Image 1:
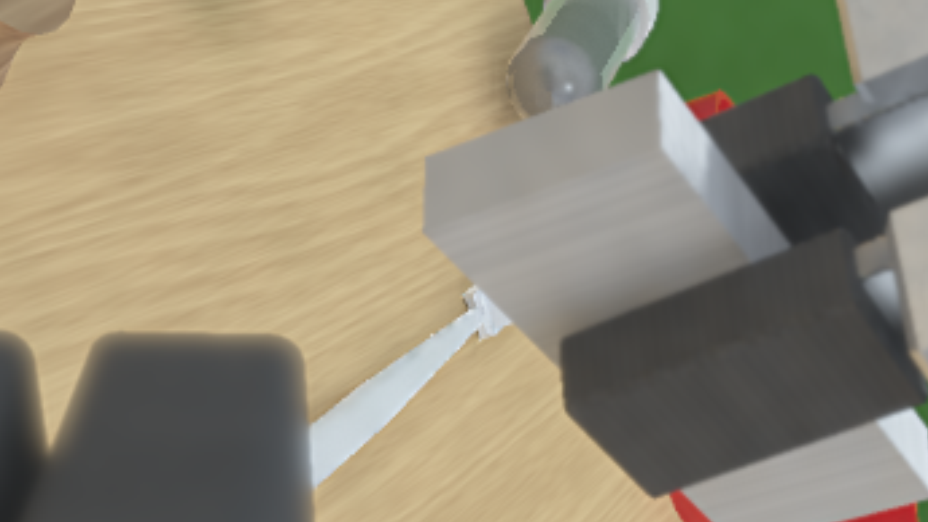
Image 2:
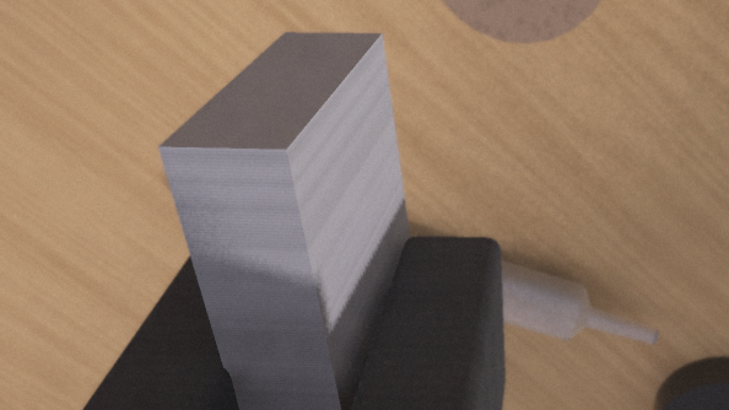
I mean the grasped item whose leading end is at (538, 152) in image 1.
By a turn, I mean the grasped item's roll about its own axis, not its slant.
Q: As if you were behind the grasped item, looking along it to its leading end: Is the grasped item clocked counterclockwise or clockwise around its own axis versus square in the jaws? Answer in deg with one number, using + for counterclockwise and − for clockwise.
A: 4
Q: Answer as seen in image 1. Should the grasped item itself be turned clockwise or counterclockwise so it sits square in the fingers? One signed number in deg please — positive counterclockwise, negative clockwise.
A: 4
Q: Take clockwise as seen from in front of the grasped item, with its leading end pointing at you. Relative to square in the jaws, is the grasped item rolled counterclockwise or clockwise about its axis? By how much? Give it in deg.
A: clockwise, 4 degrees
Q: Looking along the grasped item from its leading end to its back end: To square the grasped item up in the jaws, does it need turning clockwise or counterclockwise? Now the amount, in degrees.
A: counterclockwise, 4 degrees
